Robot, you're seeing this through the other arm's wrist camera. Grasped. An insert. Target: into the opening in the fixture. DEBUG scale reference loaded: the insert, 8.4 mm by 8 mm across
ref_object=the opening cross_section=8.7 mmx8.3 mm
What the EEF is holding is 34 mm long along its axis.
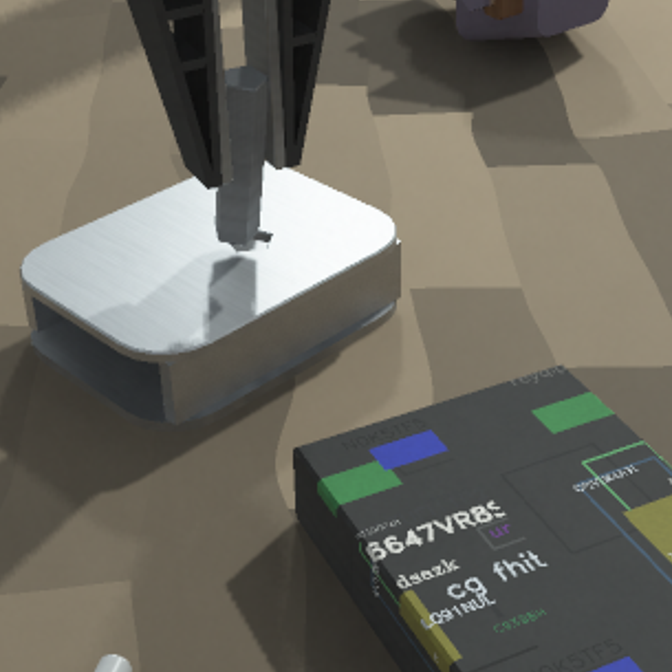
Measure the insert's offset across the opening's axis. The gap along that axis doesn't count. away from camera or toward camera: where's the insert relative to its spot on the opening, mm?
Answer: toward camera, 3 mm
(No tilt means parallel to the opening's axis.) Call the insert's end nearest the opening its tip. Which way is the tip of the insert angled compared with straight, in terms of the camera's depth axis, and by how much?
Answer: Away from the camera, 9°
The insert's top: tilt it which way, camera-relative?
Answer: Away from the camera.
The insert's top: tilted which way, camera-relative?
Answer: Toward the camera.
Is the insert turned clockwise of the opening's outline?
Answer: Yes.
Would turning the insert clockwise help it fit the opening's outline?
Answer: No.
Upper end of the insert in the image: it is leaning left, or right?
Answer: right
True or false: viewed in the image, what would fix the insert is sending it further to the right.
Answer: True
